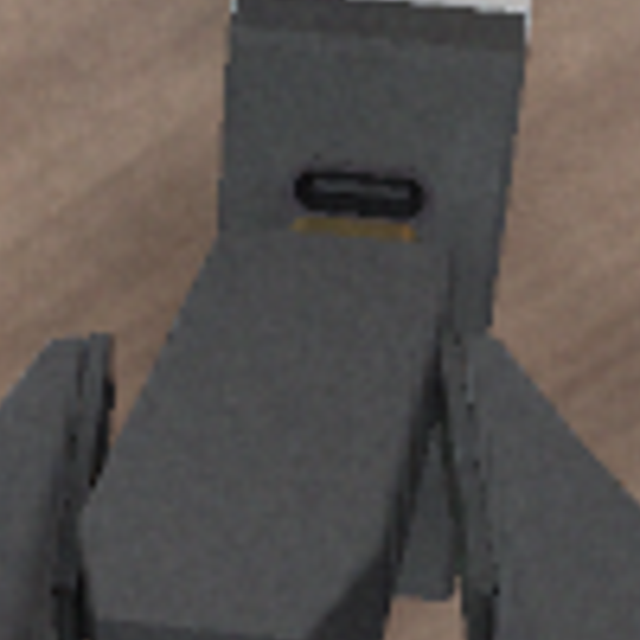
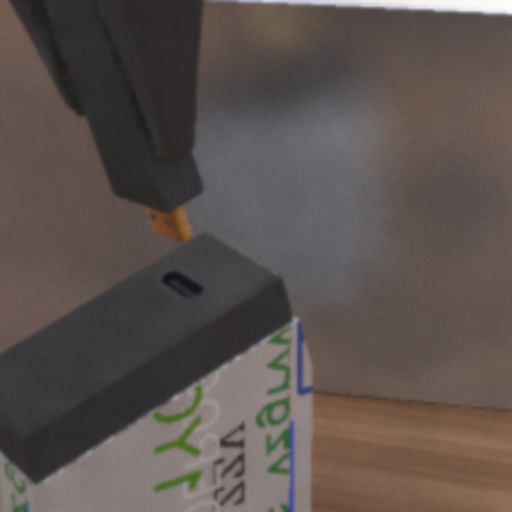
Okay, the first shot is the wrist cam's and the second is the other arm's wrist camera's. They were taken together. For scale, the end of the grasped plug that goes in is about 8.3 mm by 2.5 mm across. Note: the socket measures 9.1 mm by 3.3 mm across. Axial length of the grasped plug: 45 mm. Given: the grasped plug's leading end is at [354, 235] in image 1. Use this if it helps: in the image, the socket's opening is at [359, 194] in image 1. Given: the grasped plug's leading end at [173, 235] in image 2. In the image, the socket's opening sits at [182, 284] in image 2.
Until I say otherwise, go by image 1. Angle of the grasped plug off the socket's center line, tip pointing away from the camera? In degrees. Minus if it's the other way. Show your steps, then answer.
Tip at [354, 235]
30 mm back along its center line: [263, 491]
If it were straight, that would be at [323, 501]
The difference has a component of 0.3 px closer to the camera
At about 16.07 px/mm, that's 0.3 / 16.07 = 0.0 mm
Its rear end leans asin(0.0 / 30) = 0° that way
Final answer: 0

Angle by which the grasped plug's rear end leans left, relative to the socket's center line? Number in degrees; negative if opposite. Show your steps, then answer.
Tip at [354, 235]
30 mm back along its center line: [263, 491]
If it were straight, that would be at [323, 501]
The difference has a component of 60.2 px left
At about 19.57 px/mm, that's 60.2 / 19.57 = 3.1 mm
Its rear end leans asin(3.1 / 30) = 6° that way, so its tip points right
Final answer: 6

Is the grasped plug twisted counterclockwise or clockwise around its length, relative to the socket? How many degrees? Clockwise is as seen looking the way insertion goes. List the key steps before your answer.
Across its tip, its midline runs from [291, 230] to [417, 240]
Matched to the socket, that would run from [292, 226] to [417, 244]
So it's rolled about 4° counterclockwise
Final answer: 4° counterclockwise

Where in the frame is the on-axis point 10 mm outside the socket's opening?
[351, 261]

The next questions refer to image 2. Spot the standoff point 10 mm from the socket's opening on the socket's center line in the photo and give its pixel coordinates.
[165, 228]

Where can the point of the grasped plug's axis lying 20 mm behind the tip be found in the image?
[131, 115]

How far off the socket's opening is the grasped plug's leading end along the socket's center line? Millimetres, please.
8.3 mm

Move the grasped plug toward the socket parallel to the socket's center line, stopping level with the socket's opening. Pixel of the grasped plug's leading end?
[187, 281]

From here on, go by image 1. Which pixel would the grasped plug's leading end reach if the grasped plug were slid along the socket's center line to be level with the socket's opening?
[361, 180]

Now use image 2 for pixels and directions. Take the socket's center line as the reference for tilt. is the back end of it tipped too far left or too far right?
left

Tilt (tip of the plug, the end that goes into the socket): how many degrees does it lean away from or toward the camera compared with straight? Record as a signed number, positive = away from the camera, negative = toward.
-5°
